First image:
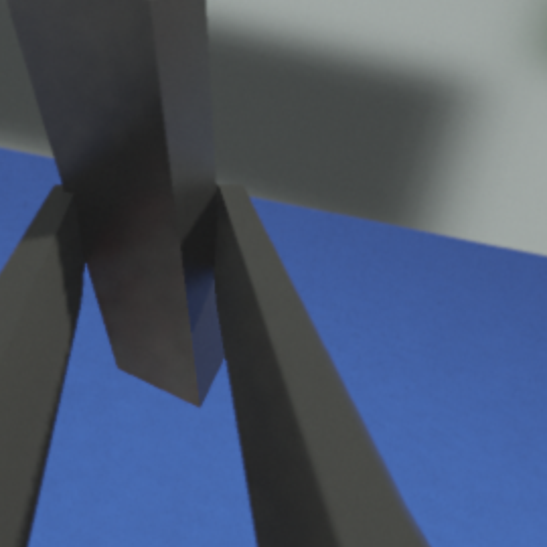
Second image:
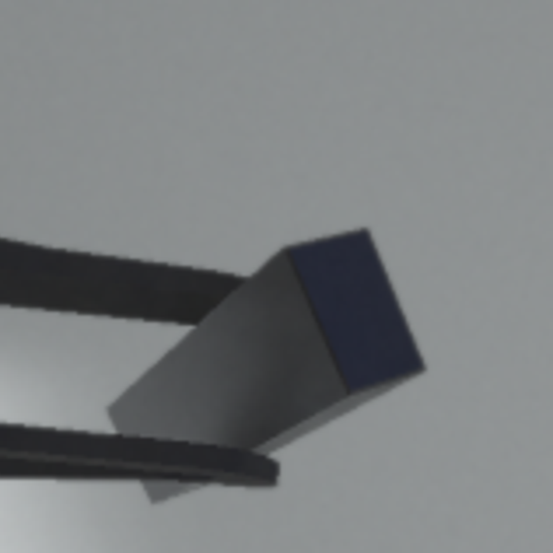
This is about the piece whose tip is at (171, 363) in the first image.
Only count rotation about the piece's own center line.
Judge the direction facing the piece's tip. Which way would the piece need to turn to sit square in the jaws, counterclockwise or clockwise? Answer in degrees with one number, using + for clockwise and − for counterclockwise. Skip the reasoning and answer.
28

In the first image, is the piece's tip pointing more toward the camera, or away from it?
away

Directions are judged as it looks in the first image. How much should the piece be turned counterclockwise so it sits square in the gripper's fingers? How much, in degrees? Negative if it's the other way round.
28

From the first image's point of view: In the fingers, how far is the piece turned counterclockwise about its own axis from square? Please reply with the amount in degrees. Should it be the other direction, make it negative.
-28

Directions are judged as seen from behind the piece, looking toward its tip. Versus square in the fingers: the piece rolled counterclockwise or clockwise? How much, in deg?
clockwise, 28 degrees
